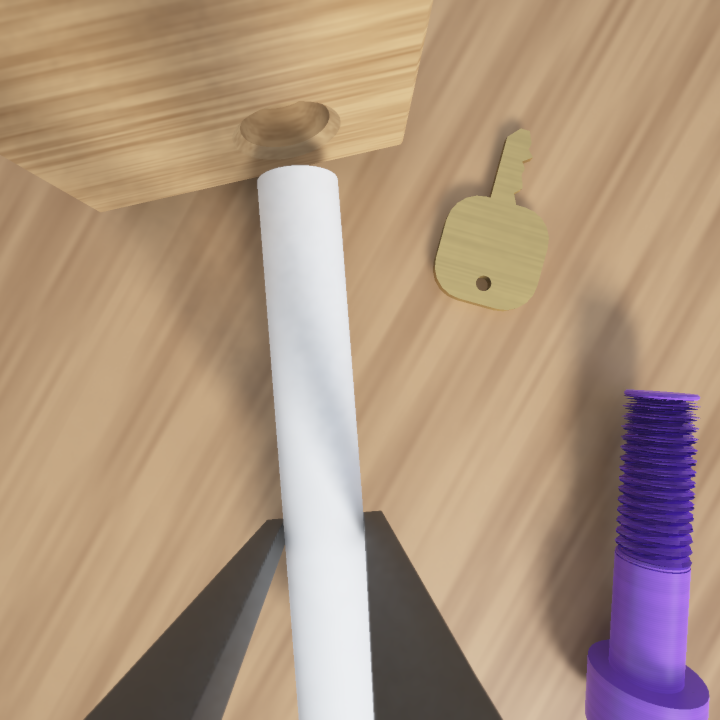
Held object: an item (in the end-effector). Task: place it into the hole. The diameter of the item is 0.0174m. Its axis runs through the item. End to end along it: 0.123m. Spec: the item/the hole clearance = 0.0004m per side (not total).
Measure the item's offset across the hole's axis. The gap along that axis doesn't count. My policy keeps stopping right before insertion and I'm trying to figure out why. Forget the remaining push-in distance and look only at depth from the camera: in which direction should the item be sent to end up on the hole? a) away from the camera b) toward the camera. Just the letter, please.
b
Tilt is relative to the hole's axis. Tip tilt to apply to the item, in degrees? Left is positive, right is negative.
+8.6°
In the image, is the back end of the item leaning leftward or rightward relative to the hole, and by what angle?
Leftward, 8.6°
